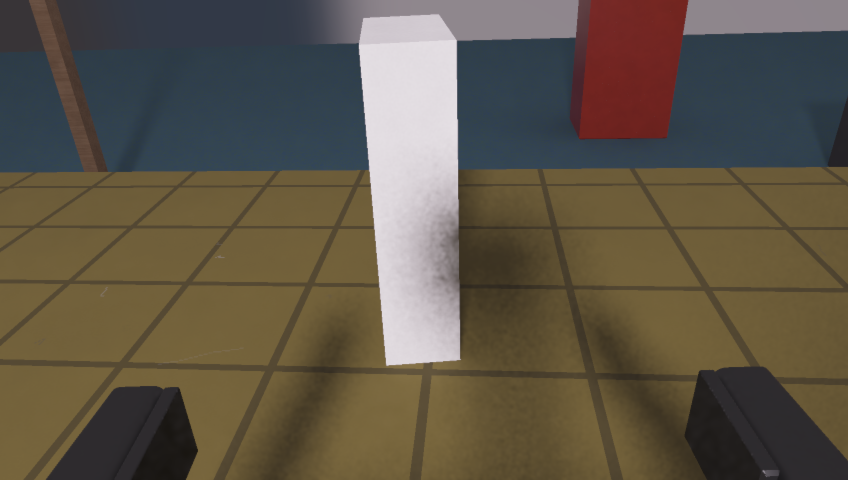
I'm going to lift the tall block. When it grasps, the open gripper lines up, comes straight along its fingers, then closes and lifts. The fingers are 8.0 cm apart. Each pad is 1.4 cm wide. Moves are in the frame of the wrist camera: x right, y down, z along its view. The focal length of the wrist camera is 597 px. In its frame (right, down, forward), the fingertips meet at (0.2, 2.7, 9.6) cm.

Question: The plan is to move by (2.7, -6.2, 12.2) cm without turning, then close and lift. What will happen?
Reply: A finger hits the tall block on the way in.

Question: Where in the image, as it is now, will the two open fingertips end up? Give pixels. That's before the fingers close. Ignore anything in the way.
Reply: (393, 149) and (613, 141)

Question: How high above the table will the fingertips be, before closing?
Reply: 6.4 cm

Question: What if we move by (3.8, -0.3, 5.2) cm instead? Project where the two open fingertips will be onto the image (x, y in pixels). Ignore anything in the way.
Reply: (426, 342) and (751, 331)

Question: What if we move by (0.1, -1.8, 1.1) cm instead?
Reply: (220, 298) and (667, 283)

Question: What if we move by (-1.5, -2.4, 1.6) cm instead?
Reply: (143, 263) and (570, 248)

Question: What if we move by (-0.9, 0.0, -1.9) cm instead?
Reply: (62, 463) and (686, 444)
